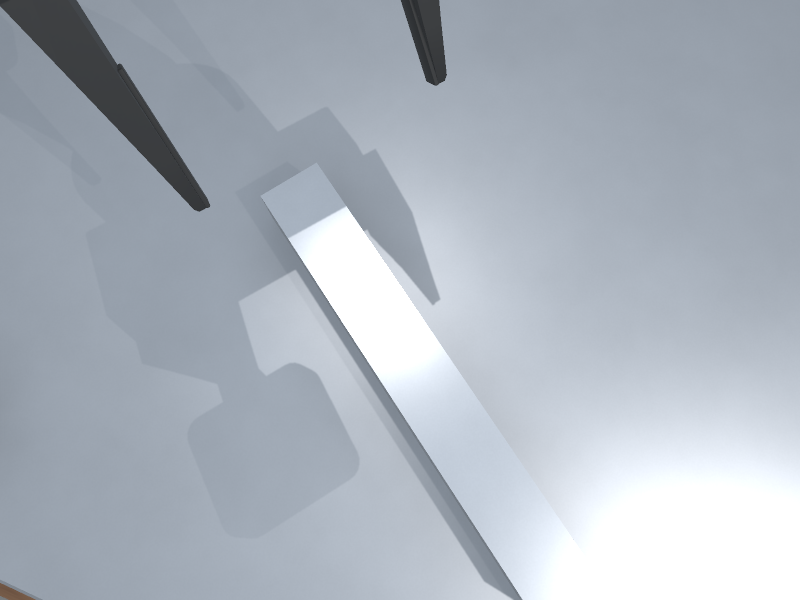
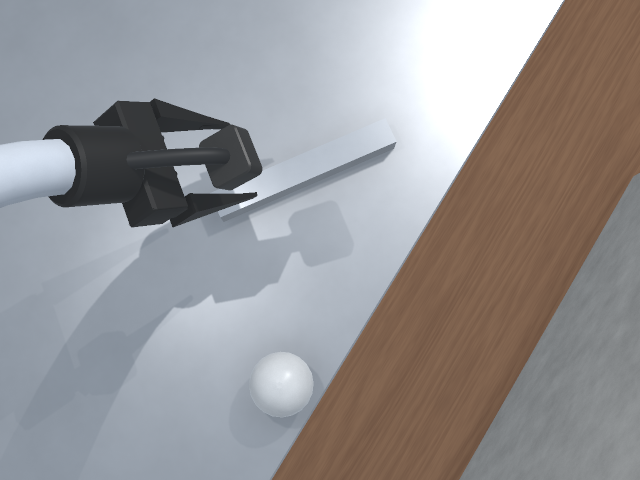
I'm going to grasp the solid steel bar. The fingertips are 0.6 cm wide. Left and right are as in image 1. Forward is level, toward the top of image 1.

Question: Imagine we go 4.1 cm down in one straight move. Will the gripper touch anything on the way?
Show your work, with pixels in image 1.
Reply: Path of the gripper's tip: (322, 141) to (337, 199)
Height above the table: 13.4 cm to 9.2 cm
Nothing is in the way.
Answer: No
